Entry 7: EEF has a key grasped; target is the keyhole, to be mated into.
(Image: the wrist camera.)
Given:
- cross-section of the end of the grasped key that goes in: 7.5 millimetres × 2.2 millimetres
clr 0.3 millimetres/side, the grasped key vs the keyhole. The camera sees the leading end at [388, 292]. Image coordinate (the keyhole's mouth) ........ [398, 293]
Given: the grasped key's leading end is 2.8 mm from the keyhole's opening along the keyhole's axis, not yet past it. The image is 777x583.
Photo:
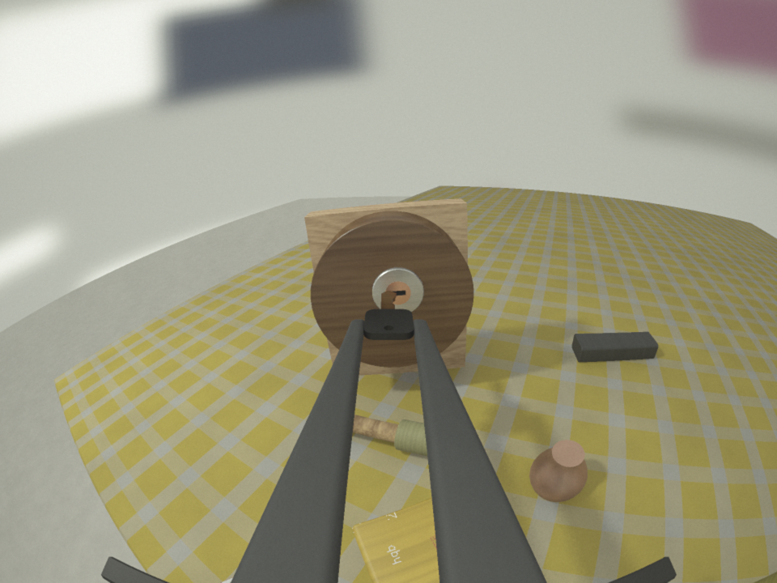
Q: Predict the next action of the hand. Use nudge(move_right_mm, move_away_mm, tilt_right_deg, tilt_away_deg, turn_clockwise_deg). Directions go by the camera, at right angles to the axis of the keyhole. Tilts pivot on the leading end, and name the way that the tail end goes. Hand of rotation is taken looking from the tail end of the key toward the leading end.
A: nudge(4.8, 1.7, 0, 0, -5)
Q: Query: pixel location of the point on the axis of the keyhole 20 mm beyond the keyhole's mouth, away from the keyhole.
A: [399, 311]
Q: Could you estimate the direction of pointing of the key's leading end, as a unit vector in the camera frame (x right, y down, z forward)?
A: [0.00, -0.42, 0.91]
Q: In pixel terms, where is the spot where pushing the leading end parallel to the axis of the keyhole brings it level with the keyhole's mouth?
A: [388, 290]
